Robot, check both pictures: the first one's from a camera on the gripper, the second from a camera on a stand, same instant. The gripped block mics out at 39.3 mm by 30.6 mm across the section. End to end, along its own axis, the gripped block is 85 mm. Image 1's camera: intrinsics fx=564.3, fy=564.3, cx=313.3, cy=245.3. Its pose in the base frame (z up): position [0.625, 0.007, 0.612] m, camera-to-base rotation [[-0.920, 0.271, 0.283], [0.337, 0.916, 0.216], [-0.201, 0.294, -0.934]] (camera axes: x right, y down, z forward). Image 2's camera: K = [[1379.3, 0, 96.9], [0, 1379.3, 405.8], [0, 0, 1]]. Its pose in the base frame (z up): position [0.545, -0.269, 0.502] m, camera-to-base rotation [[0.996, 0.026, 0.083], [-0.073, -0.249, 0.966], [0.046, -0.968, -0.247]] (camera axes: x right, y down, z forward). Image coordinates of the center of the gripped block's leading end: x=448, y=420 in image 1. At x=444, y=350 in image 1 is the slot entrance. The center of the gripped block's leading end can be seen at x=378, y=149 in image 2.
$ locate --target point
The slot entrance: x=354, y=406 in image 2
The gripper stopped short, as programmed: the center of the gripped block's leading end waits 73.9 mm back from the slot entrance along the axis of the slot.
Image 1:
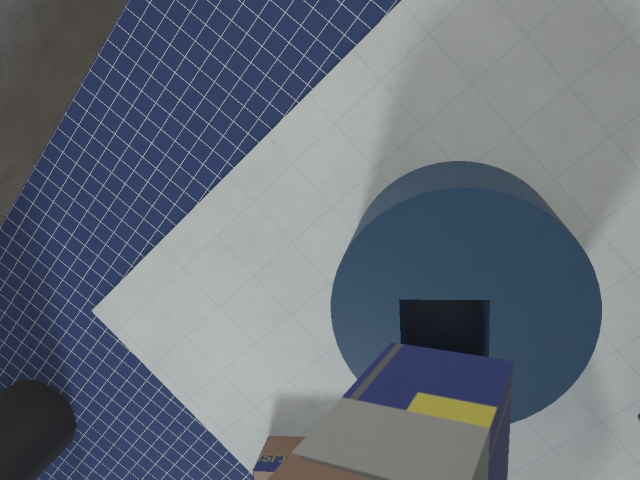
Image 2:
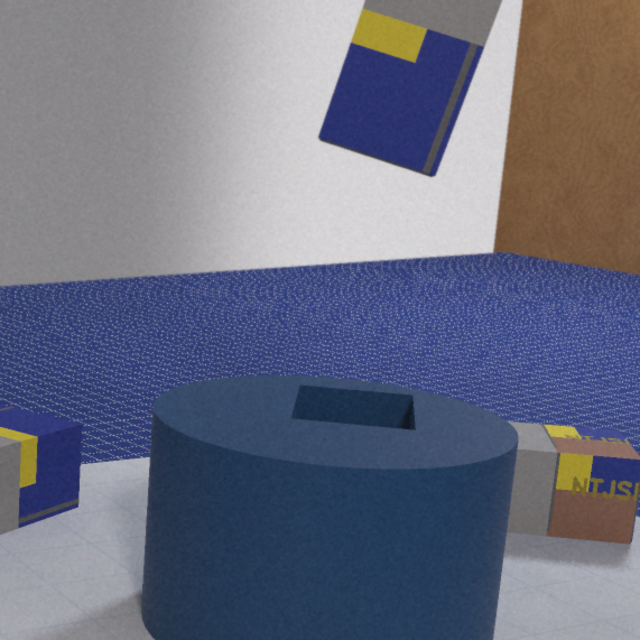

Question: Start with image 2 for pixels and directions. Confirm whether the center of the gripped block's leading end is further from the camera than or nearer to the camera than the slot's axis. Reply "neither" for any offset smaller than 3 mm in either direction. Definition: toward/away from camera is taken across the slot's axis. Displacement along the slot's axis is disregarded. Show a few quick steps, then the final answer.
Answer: Image 2: tip at x=378, y=149, slot at x=354, y=406
Image 1: tip at x=448, y=420, slot at x=444, y=350
Let g be the gap along the axis, d the offset away from image 2's camera, and s the offset to the right in image 2
s ≈ -0.1 mm
In image 2 it looks 67.7 mm out along the axis: 0.97 g + 0.23 d = 67.7
In image 1 it looks 18.0 mm out along the axis: 0.46 g + 0.89 d - 0.02 s = 18.0
Solving: g = 74.1 mm, d = -18.1 mm
So: Nearer

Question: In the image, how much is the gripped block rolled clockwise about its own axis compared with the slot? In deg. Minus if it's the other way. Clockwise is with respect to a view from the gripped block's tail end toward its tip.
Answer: +1

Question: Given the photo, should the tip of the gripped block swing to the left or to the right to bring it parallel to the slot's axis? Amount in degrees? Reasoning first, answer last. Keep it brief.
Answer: Tip at x=378, y=149
30 mm back along its center line: x=419, y=36
If it were straight, that would be at x=389, y=30
The difference has a component of 30.0 px to the right
At about 3.99 px/mm, that's 30.0 / 3.99 = 7.5 mm
Its tail end leans asin(7.5 / 30) = 14° that way, so its tip points to the left
So: Right, 14°

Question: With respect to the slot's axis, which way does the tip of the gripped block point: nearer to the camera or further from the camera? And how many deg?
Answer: Further, 5°
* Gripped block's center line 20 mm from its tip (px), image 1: x=427, y=462
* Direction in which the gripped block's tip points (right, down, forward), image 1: [0.44, -0.21, 0.87]
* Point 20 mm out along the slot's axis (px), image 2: x=360, y=338
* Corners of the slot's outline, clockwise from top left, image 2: x=299, y=384, x=412, y=395, x=415, y=430, x=290, y=418
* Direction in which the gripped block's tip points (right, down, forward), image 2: [-0.27, 0.89, 0.36]
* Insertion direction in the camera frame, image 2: [-0.05, 0.97, 0.25]
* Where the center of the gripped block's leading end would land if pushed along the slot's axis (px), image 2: x=352, y=421
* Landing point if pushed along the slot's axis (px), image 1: x=444, y=307

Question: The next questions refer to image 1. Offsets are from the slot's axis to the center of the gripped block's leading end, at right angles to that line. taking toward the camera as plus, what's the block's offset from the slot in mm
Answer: +17.9 mm

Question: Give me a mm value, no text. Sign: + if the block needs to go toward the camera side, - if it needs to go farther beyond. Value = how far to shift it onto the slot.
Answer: -17.9

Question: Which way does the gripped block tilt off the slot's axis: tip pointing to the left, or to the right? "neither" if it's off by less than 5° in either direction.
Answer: Right

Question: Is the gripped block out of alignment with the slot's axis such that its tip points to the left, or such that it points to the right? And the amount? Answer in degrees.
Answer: Right, 14°
